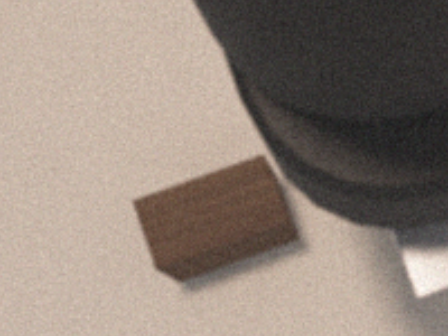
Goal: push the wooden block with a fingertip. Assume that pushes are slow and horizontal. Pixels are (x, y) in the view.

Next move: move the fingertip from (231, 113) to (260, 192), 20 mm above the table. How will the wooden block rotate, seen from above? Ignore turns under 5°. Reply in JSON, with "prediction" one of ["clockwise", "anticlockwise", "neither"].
{"prediction": "clockwise"}
